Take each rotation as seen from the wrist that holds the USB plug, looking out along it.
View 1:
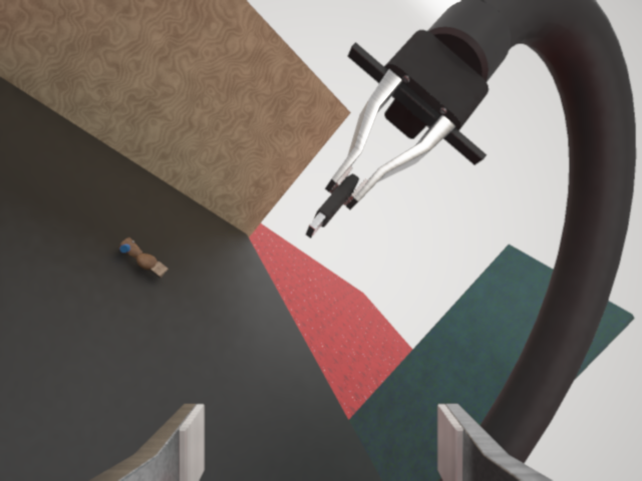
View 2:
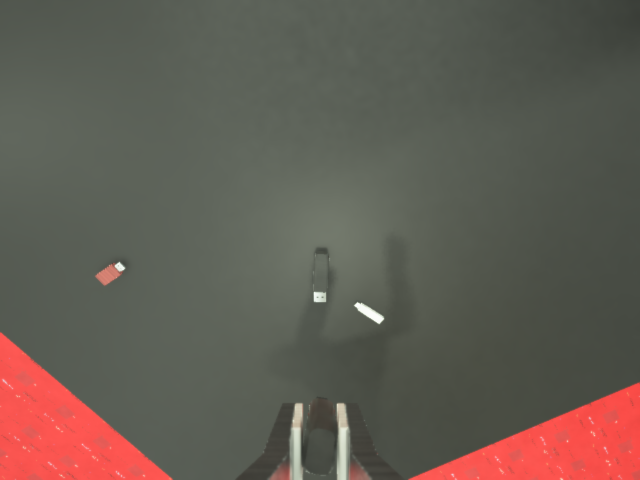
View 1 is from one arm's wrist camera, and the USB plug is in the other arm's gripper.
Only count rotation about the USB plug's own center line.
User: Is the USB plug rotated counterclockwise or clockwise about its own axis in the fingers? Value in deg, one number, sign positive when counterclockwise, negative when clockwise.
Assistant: -9
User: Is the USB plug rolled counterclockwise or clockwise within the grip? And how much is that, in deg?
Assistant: clockwise, 9°
